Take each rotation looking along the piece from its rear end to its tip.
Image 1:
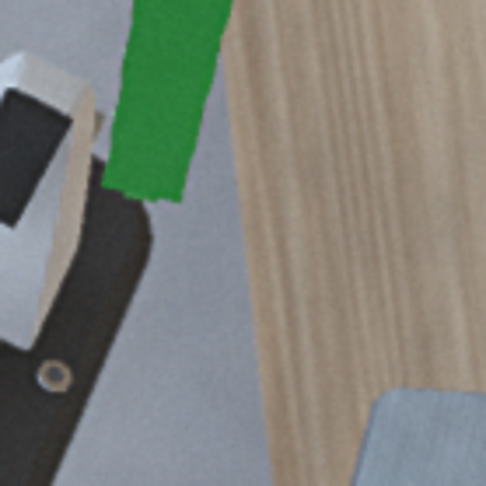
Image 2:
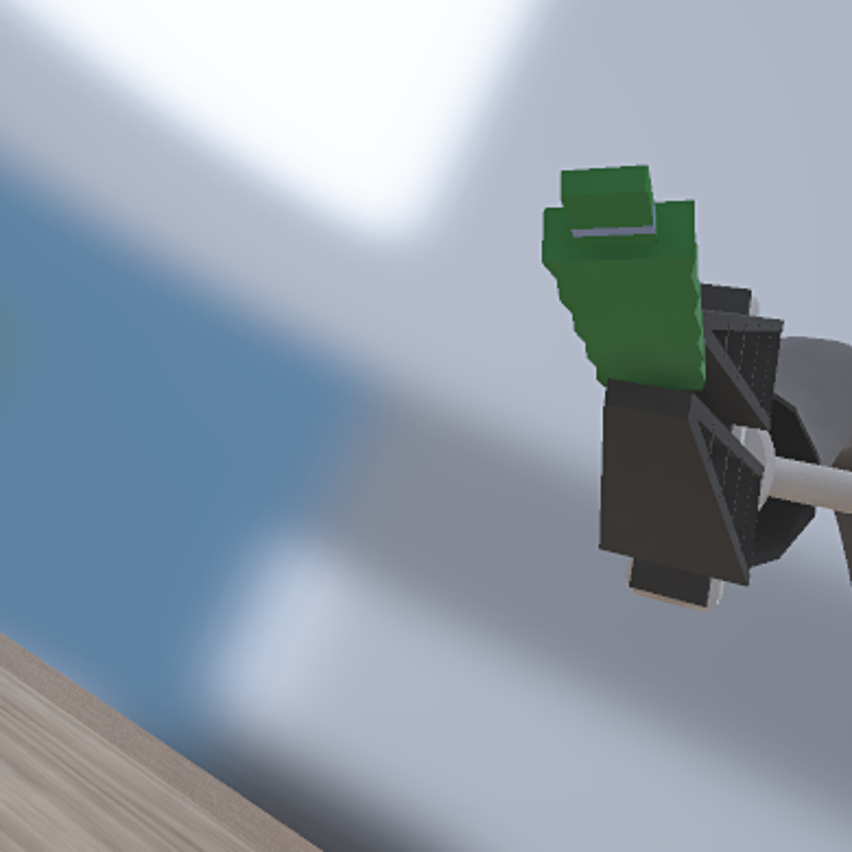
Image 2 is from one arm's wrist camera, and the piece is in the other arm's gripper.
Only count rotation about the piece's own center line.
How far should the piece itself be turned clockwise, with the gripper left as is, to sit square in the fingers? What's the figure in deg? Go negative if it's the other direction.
-10
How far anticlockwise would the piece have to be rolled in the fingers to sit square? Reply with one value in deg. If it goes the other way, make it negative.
10
